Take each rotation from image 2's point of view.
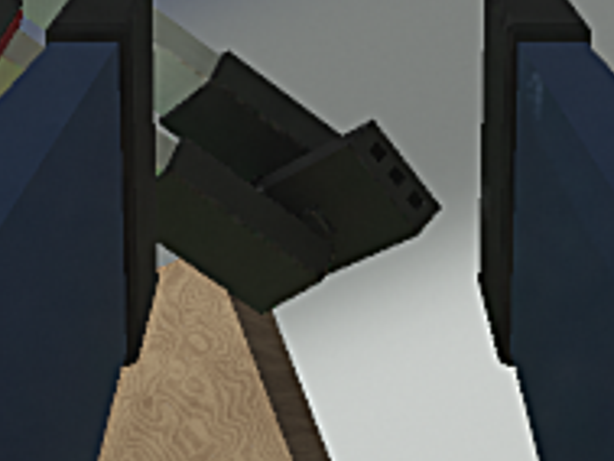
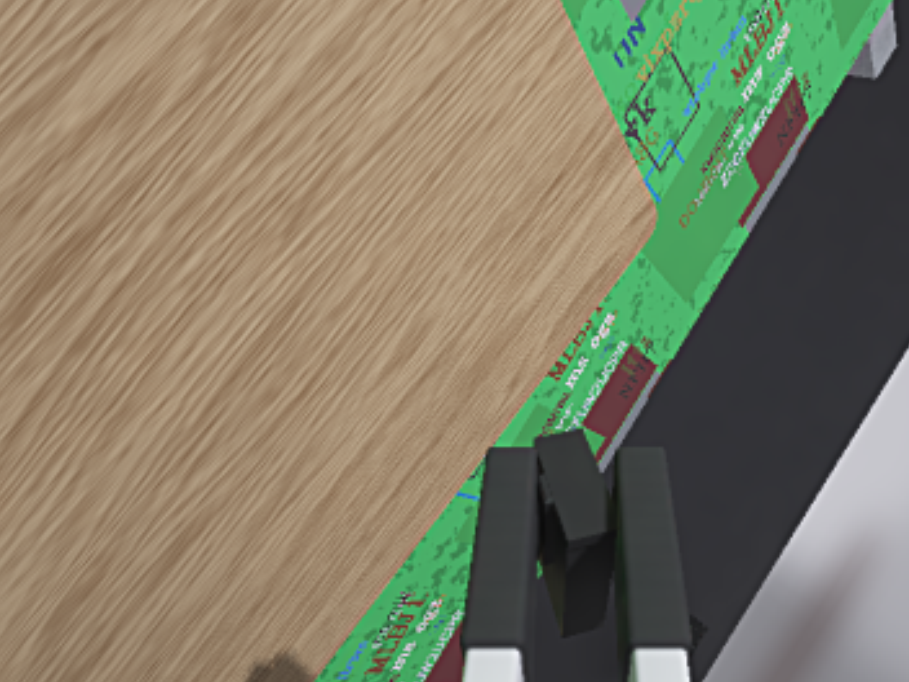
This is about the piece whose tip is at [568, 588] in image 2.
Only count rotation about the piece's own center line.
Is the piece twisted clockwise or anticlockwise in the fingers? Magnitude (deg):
anticlockwise, 17°
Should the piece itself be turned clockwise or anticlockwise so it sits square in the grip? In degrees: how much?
clockwise, 17°
